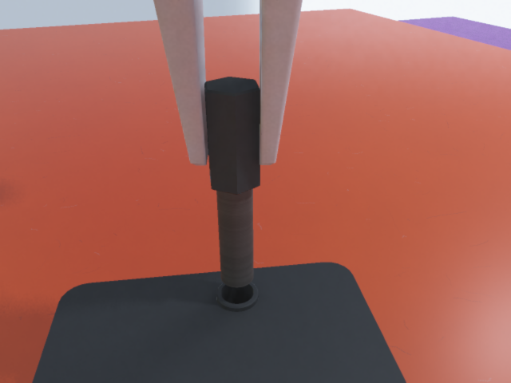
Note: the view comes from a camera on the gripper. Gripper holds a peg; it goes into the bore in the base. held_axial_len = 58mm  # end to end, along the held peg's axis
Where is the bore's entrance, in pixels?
(237, 292)
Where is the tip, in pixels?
(237, 276)
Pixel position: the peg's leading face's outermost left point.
(221, 276)
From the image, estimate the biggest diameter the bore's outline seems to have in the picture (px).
33 px
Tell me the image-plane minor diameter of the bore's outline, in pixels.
23 px
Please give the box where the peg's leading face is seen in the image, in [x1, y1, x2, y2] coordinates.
[221, 265, 253, 287]
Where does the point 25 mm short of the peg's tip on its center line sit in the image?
(235, 205)
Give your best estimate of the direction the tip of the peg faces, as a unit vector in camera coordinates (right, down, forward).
[0.00, 0.86, 0.50]
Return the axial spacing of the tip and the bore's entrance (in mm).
6.2 mm
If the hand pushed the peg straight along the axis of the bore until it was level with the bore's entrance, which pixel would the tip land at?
(237, 291)
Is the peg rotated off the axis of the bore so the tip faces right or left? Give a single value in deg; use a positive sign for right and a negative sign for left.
+0.4
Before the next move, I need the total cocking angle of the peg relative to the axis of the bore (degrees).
0.4°
